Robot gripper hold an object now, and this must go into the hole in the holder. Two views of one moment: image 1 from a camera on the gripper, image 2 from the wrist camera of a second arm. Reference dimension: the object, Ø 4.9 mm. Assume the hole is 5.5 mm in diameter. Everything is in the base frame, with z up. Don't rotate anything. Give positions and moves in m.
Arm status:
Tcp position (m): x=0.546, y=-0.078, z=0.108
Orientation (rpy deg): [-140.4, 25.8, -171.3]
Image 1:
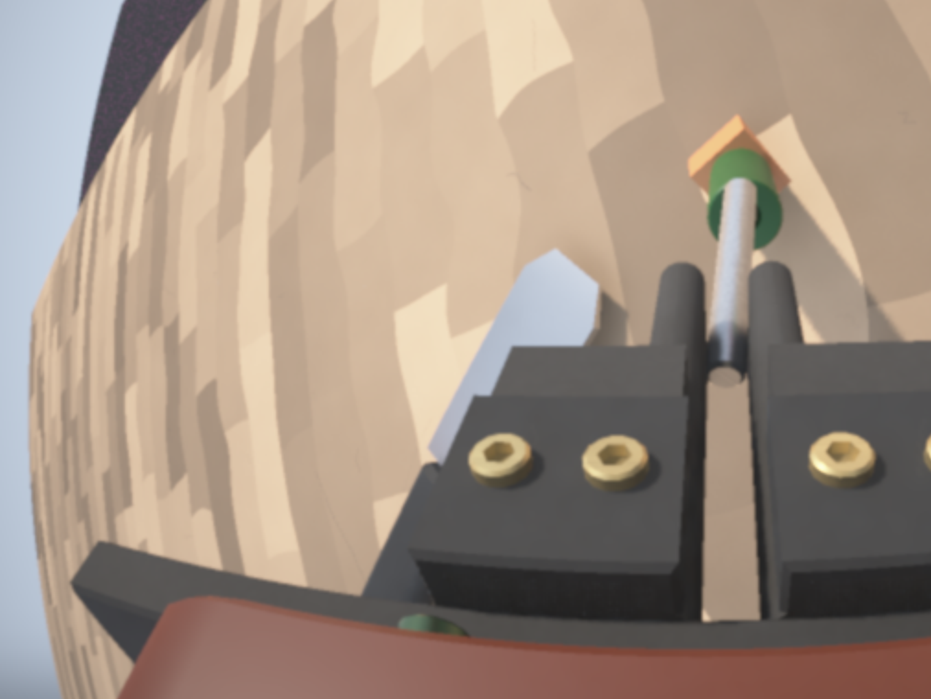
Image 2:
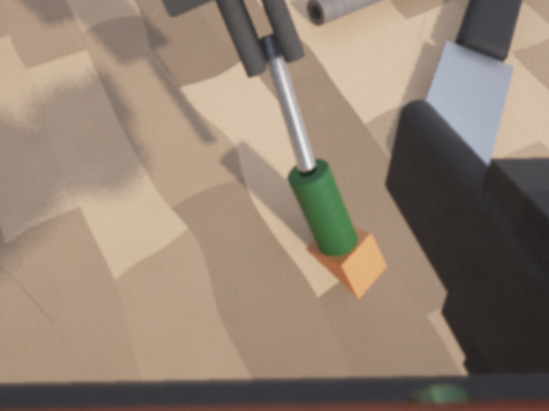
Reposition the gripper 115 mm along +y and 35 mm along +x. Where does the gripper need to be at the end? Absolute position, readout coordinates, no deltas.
x=0.581, y=0.037, z=0.108
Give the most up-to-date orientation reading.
[-140.4, 25.8, -171.3]
